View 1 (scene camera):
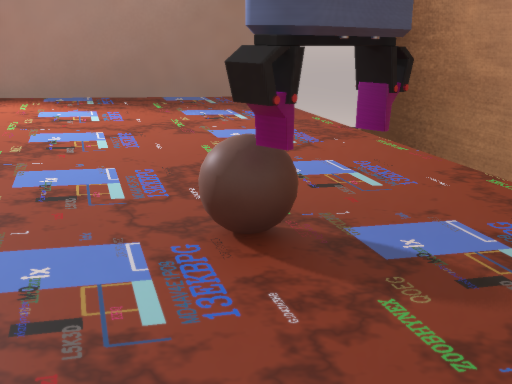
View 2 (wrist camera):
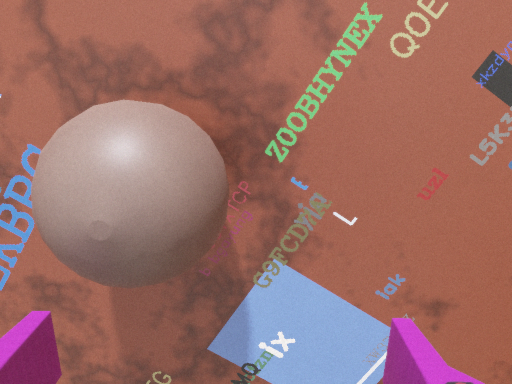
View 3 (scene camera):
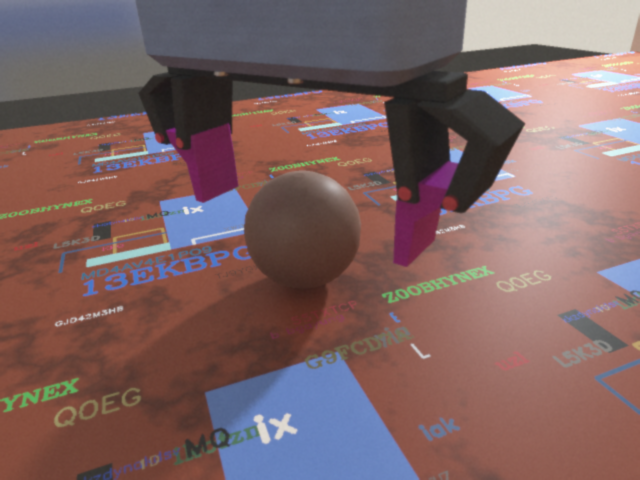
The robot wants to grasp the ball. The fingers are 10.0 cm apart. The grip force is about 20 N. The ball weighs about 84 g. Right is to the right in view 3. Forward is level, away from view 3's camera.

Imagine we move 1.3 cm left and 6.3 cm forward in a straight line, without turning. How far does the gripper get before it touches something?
All the way
